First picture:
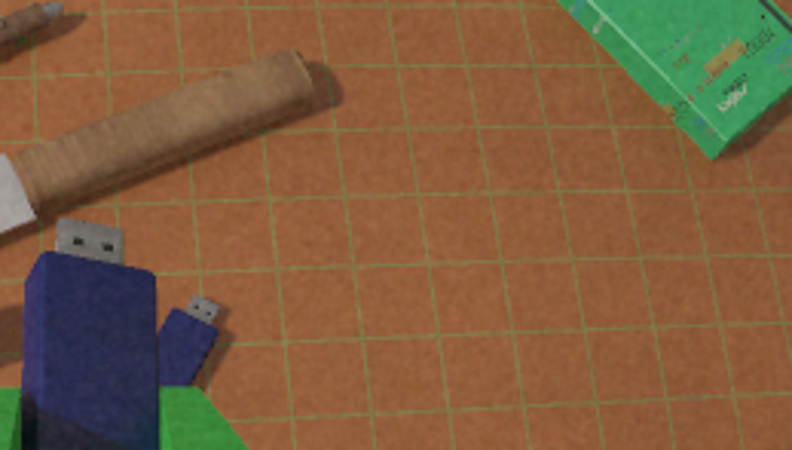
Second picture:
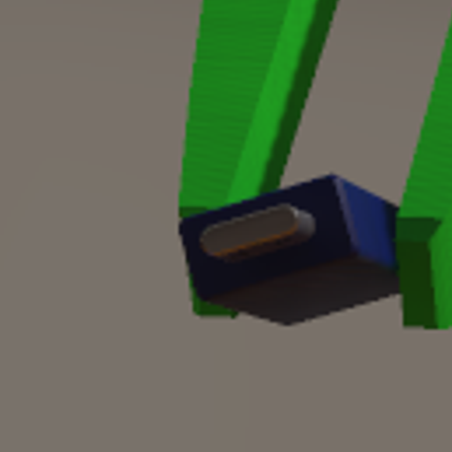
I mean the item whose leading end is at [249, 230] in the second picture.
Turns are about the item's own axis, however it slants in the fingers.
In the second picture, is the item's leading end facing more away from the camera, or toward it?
Toward
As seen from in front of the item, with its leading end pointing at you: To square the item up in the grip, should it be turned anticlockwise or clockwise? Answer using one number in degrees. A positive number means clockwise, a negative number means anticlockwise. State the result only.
19.2
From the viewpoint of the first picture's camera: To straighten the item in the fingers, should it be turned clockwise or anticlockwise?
Anticlockwise
